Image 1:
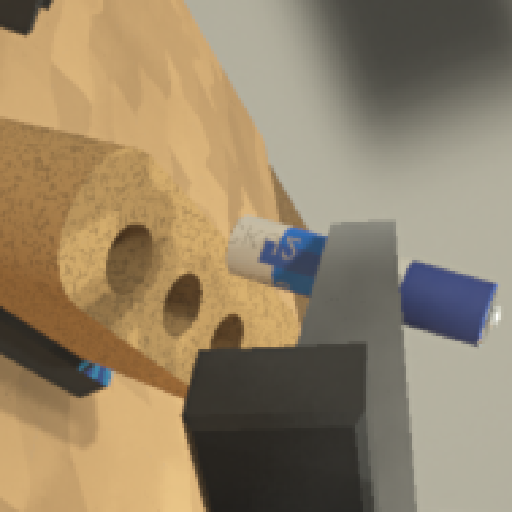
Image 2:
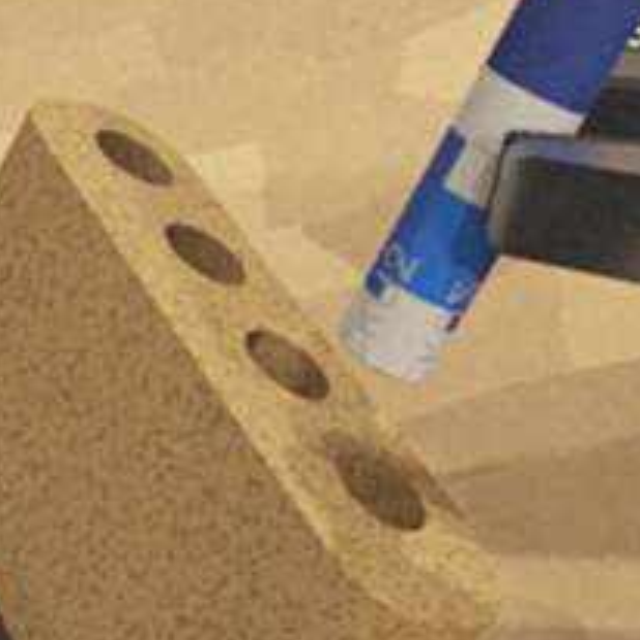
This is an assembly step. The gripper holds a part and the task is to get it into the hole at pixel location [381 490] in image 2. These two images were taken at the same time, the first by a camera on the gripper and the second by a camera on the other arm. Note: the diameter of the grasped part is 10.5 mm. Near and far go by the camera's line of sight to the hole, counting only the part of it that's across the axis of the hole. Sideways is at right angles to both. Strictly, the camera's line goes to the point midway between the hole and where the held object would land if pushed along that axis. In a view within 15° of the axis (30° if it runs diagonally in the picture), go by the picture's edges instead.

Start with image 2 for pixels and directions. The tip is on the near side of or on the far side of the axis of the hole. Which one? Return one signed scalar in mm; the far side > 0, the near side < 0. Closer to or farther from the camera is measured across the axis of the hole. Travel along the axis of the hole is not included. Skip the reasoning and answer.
-5.8
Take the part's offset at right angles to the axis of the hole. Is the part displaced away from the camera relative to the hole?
No
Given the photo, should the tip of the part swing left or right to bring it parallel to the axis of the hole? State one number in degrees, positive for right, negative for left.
-9
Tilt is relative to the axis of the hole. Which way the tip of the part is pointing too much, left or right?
It points too much to the right.
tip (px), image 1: (238,244)
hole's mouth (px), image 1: (129,259)
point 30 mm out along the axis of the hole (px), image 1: (279,306)
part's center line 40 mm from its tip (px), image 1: (466,309)
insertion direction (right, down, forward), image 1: [-0.89, -0.25, 0.37]
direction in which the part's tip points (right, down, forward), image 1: [-0.94, -0.27, 0.22]
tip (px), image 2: (380,354)
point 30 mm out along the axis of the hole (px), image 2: (561,290)
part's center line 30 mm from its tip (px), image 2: (535,86)
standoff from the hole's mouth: 14.9 mm
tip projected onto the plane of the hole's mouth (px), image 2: (299,452)
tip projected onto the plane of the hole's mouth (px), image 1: (169,224)
